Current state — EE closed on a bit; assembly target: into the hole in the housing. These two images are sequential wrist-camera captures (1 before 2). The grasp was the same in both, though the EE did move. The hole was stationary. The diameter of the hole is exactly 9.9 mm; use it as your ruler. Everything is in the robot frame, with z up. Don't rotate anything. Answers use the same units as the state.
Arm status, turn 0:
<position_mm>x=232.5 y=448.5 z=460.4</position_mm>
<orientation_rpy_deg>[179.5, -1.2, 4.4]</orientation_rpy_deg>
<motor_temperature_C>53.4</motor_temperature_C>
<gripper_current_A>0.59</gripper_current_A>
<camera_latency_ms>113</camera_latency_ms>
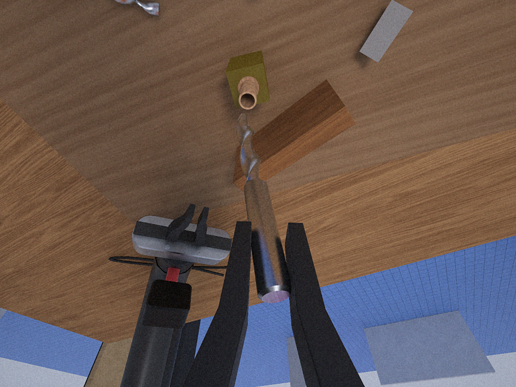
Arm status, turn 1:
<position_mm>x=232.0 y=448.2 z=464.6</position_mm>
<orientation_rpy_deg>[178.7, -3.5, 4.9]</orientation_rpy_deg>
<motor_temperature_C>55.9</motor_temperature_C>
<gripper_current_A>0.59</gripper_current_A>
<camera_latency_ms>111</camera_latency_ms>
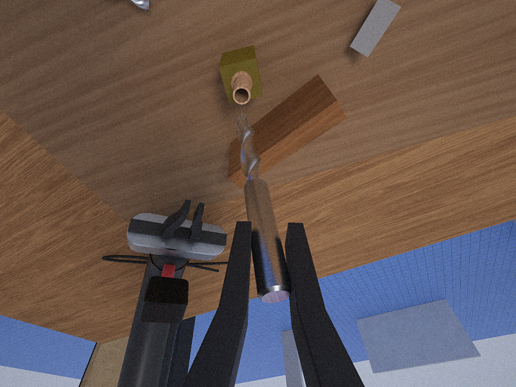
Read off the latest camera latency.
111 ms
